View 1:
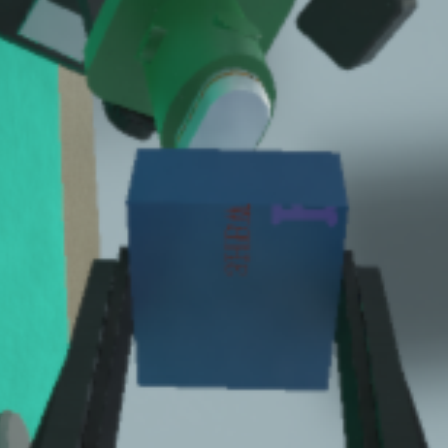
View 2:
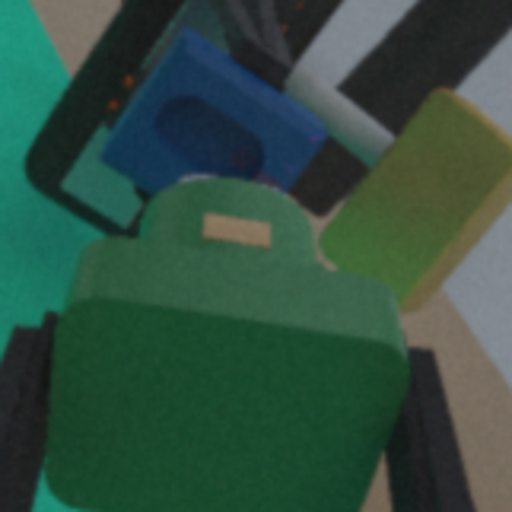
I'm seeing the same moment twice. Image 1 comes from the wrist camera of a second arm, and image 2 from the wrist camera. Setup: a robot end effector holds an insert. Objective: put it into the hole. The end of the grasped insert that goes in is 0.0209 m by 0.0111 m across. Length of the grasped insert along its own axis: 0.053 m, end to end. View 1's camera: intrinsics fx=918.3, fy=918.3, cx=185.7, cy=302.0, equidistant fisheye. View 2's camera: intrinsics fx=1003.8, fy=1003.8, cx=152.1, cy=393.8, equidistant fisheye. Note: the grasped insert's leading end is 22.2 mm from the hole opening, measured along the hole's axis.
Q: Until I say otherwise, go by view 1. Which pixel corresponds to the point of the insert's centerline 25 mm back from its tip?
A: (202, 72)
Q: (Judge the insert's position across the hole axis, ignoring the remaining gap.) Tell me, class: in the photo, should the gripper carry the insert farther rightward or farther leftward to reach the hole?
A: It should carry it farther rightward.
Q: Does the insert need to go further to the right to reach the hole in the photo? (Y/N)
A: Y
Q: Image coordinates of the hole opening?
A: (241, 244)
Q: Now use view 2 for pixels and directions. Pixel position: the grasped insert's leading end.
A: (229, 209)
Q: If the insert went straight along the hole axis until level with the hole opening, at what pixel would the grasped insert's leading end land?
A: (224, 171)
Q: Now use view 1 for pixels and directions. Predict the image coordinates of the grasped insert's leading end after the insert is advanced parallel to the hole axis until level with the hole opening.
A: (221, 214)
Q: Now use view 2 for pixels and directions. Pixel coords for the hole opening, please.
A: (210, 141)
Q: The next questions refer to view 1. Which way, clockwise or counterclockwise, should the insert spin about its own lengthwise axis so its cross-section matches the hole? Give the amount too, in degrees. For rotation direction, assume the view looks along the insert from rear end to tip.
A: Clockwise, 26°
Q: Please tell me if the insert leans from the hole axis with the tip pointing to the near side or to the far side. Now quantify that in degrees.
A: Far side, 3°
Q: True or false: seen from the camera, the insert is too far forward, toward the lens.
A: True
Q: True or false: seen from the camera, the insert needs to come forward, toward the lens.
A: False
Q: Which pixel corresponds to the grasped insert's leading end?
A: (225, 141)
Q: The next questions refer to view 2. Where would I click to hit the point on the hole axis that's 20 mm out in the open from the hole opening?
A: (213, 172)
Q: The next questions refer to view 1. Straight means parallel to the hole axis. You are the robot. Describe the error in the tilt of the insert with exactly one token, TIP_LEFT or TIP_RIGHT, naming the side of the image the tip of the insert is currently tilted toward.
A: TIP_RIGHT
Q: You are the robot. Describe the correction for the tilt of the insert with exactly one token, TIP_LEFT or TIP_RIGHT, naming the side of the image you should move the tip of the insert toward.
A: TIP_LEFT
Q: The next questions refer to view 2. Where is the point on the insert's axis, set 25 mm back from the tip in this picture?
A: (225, 296)
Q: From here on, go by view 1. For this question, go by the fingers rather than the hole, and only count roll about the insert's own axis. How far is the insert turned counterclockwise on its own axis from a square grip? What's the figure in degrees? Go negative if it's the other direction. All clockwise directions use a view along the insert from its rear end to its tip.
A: -7
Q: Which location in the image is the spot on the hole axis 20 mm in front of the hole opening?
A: (242, 175)
